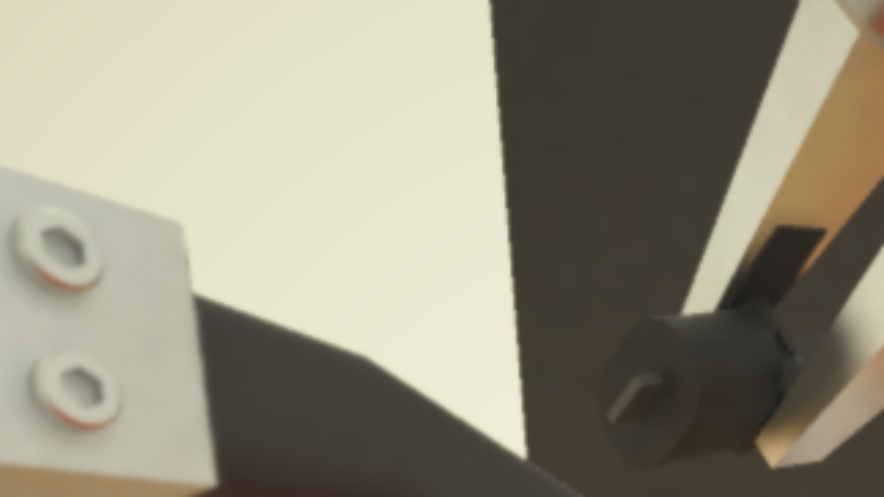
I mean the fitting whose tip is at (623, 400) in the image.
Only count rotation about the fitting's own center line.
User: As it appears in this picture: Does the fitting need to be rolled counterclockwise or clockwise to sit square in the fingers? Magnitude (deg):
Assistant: counterclockwise, 7°
